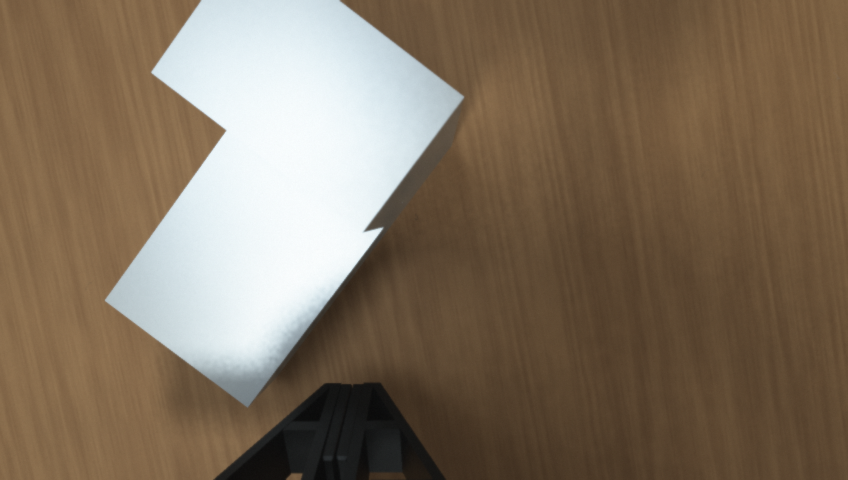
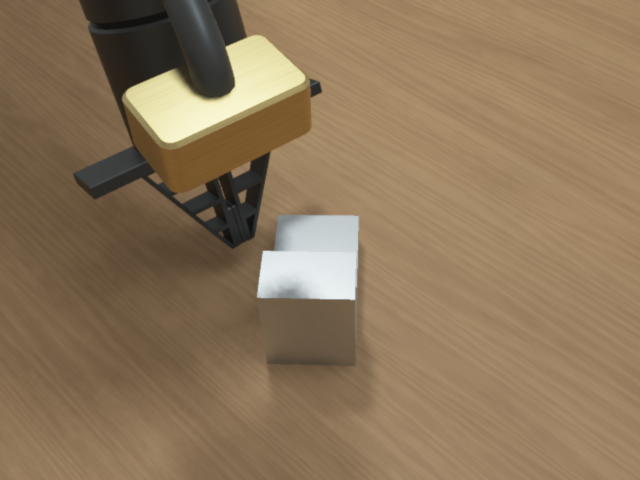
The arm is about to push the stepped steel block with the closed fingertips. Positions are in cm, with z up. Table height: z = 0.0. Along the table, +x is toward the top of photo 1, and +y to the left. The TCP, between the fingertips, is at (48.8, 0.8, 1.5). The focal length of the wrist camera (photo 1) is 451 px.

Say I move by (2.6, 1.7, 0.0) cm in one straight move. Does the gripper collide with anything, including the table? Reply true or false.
true

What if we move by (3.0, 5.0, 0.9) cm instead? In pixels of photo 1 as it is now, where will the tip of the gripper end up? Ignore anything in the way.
(103, 276)
